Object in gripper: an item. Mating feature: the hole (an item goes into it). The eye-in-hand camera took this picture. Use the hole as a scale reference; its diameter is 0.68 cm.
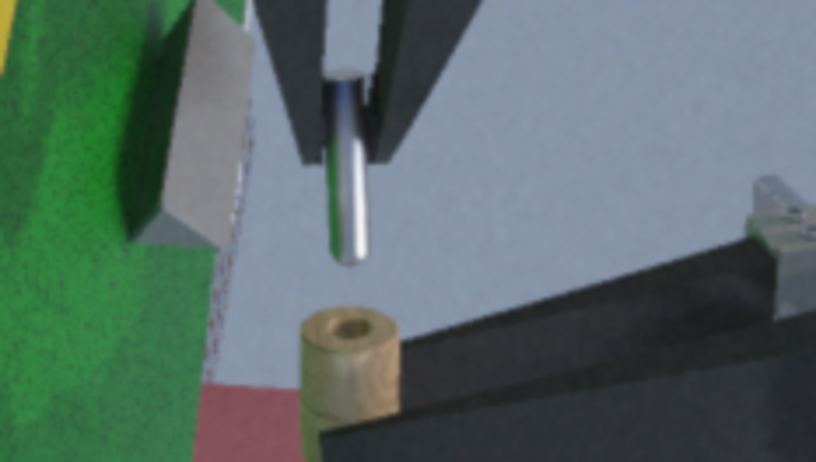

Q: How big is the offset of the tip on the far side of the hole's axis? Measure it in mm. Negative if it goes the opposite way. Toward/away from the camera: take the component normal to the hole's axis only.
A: -1.3

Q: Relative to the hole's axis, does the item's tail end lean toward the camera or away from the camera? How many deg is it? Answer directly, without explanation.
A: Away, 1 degree

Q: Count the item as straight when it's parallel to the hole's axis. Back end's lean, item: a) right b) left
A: b

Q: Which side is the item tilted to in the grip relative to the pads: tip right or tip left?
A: Right

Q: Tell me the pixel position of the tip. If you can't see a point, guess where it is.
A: (350, 264)

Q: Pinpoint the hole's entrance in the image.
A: (349, 327)

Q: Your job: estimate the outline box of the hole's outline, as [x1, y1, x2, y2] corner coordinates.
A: [328, 317, 371, 338]

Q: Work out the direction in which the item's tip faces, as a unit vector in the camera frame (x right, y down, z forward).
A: [0.05, 0.95, 0.32]

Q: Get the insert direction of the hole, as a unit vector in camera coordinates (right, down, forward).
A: [0.01, 0.94, 0.34]

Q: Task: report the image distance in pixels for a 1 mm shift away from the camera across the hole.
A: 3.0

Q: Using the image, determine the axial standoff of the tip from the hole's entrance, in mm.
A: 11.6 mm

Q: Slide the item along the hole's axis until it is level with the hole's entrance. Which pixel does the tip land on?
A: (349, 331)
